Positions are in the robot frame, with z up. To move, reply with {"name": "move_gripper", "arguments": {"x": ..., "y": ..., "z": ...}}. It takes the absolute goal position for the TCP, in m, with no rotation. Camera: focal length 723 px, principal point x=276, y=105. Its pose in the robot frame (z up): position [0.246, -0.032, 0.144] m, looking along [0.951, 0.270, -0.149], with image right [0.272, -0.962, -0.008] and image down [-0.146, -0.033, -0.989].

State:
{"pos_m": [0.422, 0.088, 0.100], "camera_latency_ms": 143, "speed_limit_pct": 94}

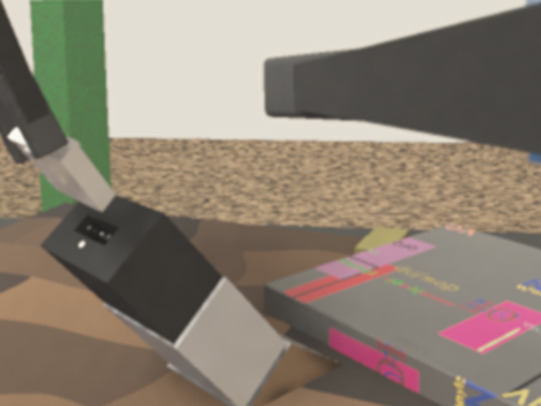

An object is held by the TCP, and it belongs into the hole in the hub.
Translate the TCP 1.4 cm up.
{"name": "move_gripper", "arguments": {"x": 0.422, "y": 0.088, "z": 0.114}}

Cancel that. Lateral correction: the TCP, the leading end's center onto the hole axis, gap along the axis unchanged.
{"name": "move_gripper", "arguments": {"x": 0.421, "y": 0.094, "z": 0.097}}
